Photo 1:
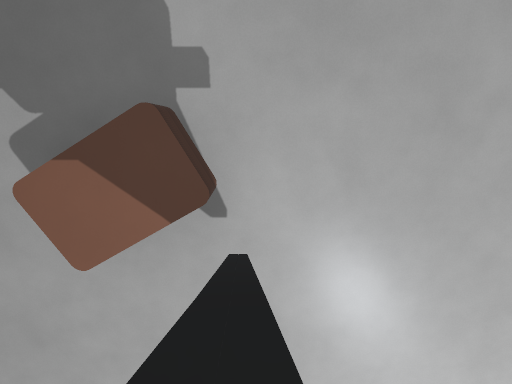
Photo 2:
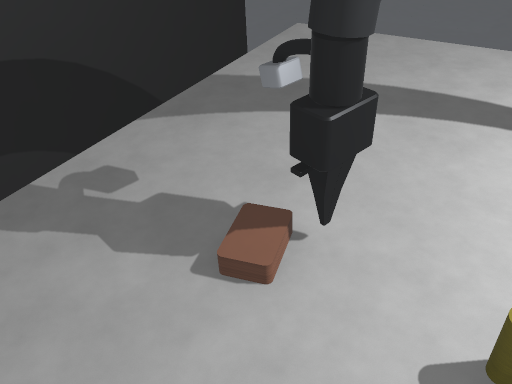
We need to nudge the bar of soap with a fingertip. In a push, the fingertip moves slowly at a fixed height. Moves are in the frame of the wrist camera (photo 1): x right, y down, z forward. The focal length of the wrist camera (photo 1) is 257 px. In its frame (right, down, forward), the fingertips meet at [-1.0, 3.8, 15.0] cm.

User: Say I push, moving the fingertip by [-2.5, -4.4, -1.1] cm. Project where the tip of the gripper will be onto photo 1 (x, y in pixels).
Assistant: [189, 180]

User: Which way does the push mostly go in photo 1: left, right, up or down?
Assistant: up

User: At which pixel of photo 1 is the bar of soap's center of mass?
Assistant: [123, 187]

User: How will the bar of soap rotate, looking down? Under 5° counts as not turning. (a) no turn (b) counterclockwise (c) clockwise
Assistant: b

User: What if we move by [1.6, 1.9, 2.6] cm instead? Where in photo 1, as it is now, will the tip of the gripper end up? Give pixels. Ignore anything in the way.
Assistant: [264, 275]

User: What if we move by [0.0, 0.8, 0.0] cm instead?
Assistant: [238, 270]

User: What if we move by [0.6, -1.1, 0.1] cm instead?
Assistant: [249, 238]

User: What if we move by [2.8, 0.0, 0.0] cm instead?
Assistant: [286, 256]

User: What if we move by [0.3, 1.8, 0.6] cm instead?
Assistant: [244, 283]
